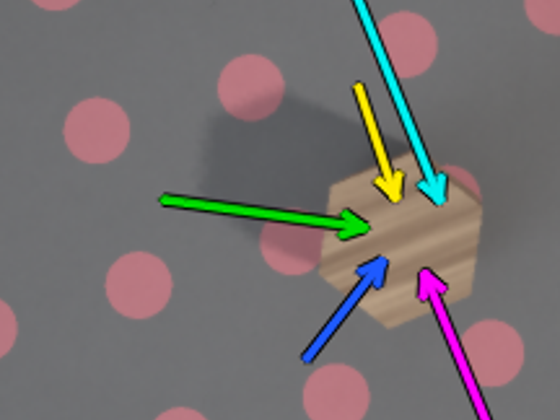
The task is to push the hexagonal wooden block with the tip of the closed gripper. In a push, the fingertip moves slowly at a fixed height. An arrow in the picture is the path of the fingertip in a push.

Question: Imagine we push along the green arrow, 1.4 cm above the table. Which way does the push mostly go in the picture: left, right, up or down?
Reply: right

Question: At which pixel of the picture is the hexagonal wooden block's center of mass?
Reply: [404, 231]

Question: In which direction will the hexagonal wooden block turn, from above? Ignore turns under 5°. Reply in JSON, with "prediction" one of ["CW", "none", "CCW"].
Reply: {"prediction": "none"}
